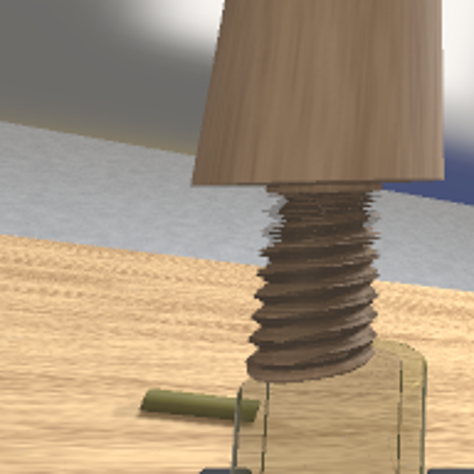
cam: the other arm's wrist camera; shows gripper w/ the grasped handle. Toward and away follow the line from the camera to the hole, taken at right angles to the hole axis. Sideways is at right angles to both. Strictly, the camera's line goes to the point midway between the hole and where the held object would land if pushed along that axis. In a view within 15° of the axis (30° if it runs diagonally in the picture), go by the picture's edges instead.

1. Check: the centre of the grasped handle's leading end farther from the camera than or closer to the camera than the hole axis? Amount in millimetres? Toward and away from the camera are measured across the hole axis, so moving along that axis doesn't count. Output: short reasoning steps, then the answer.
Leading end at (312, 364), hole at (337, 372)
Gap along the axis ≈ 2.3 mm
Pushed straight in, it lands at (311, 383)
Its miss has a component of 6.4 px closer to the camera
Scale that way ≈ 3.37 px/mm
Offset = 6.4 / 3.37 = 1.9 mm
So: Closer, 1.9 mm
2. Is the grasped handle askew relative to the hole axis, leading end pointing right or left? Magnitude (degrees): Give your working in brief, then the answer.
Leading end at (312, 364)
30 mm back along its center line: (331, 132)
If it were straight, that would be at (326, 131)
The difference has a component of 4.2 px right
At about 7.6 px/mm, that's 4.2 / 7.6 = 0.6 mm
Its back end leans asin(0.6 / 30) = 1° that way, so its leading end points left
So: Left, 1°
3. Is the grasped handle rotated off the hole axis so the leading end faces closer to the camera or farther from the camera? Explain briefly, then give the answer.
If it were straight, the grasped handle would be seen about 69° from end-on
It's seen about 76° from end-on
Its back end leans 76 - 69 = 7° farther from the camera, so its leading end points closer to the camera
So: Closer
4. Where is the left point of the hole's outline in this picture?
(267, 384)
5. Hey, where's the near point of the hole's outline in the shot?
(337, 403)
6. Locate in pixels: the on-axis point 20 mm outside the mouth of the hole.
(345, 219)
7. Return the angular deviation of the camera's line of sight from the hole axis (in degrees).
68°
